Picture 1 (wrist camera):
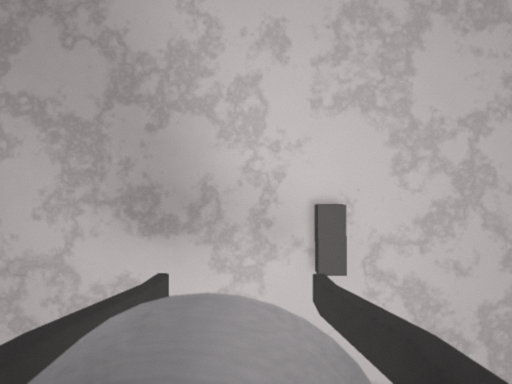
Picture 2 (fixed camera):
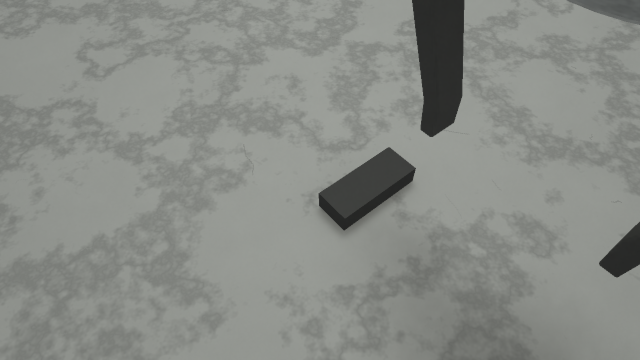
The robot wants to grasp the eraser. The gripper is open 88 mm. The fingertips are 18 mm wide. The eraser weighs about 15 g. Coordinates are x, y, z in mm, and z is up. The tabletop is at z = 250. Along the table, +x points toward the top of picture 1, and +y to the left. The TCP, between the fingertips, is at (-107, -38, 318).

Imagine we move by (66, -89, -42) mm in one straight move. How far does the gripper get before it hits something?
All the way

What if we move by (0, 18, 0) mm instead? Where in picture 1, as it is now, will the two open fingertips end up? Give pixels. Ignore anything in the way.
(139, 287) and (282, 287)

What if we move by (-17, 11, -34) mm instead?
(171, 292) and (287, 292)
